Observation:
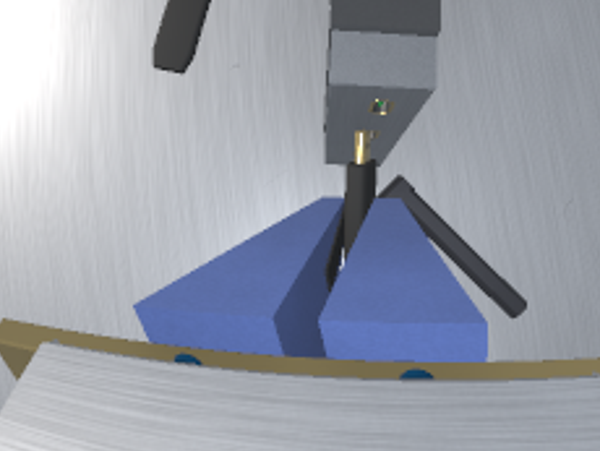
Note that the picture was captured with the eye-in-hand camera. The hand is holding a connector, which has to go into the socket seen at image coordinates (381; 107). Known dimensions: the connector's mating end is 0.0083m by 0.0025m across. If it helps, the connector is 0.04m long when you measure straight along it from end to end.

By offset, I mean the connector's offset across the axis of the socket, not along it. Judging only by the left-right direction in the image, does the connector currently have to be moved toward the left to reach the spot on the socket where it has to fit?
No
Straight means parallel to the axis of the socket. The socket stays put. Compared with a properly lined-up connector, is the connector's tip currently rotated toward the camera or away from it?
The tip is rotated 15° toward the camera.
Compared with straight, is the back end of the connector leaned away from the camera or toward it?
Away from the camera
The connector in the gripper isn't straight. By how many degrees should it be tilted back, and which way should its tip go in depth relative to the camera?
15°, tip away from the camera
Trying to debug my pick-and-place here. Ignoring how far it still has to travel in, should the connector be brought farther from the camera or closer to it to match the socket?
Closer
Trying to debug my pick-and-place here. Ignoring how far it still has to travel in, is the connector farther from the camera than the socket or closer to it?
Farther
